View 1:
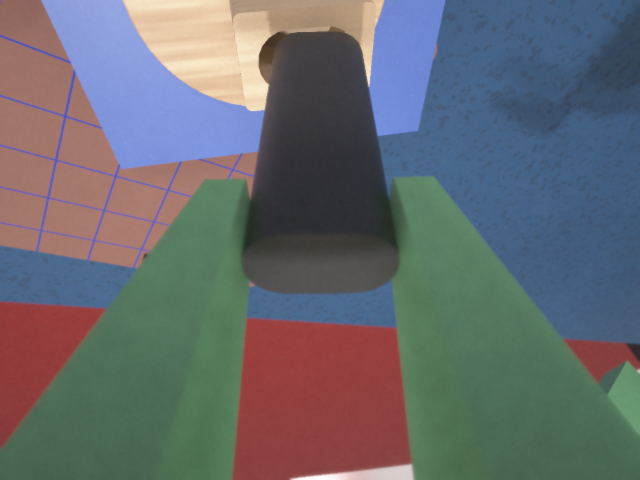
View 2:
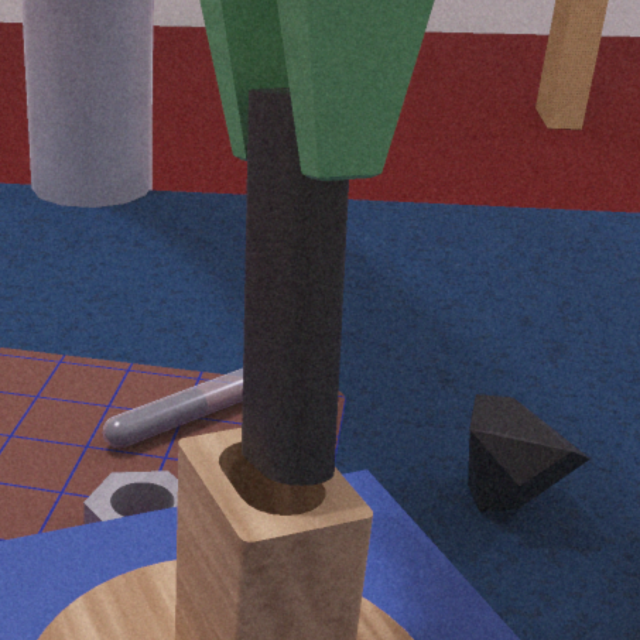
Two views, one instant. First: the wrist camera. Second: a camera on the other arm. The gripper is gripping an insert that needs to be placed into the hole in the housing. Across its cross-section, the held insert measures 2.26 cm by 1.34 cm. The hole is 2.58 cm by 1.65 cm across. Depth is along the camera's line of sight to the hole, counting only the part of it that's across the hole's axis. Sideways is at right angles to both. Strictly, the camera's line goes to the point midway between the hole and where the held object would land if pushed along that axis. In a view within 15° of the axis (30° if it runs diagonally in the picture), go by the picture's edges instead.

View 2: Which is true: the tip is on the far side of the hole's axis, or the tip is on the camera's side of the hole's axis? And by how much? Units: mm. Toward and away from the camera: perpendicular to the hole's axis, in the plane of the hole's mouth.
0.9 mm to the camera's side
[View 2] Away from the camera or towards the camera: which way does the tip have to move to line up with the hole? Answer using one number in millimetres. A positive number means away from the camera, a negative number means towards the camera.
0.9
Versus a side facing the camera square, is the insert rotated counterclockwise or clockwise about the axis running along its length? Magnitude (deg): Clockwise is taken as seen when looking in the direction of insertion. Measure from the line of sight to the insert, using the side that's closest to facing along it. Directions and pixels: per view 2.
26° counterclockwise
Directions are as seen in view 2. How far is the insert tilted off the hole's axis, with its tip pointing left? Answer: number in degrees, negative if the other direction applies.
-2
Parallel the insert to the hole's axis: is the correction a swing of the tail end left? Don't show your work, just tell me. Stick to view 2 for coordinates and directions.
No
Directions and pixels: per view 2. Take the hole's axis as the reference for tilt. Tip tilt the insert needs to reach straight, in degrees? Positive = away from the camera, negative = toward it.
+11°
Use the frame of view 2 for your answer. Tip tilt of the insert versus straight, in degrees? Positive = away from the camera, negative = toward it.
-11°
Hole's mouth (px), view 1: [307, 60]
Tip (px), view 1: [318, 59]
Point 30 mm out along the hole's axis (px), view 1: [332, 126]
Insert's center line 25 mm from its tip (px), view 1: [318, 110]
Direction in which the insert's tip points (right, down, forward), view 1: [-0.01, -0.73, 0.68]
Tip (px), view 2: [286, 461]
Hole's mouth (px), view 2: [270, 475]
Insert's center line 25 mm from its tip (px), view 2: [291, 334]
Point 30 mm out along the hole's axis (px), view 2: [280, 336]
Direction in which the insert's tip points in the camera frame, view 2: [0.02, 0.95, 0.32]
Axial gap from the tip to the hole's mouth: 4.0 mm
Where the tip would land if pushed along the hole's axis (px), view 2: [285, 479]
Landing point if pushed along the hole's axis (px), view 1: [314, 51]
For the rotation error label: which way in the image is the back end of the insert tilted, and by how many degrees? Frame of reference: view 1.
Left, 9°
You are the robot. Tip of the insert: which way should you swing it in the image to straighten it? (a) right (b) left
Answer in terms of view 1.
b
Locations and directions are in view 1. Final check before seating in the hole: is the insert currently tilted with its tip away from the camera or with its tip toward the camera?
It is tilted with its tip 7° away from the camera.
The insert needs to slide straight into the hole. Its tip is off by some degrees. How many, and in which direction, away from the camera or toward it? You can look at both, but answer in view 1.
7 degrees, away from the camera.
